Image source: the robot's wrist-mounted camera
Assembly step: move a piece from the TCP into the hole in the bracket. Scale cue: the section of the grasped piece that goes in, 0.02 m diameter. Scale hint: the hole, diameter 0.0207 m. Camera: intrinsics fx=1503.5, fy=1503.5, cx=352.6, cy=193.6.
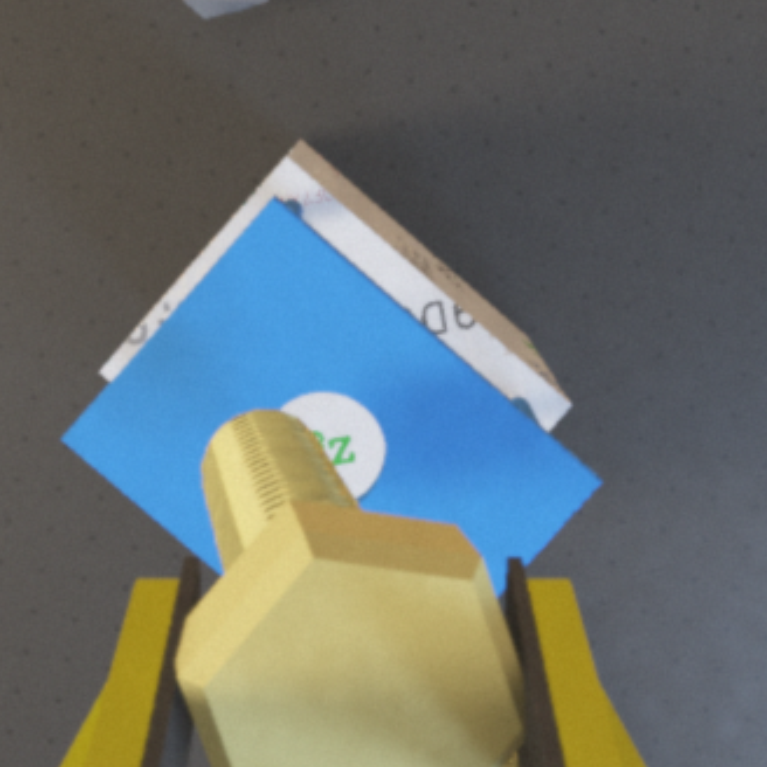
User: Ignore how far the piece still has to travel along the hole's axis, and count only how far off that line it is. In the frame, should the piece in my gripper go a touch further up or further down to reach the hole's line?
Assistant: down
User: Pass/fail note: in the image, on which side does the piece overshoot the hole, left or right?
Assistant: Left
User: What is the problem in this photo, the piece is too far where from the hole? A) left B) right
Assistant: A
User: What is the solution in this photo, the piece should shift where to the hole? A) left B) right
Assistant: B
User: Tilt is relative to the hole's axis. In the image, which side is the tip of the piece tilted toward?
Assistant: Left
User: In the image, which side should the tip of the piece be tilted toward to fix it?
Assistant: Right
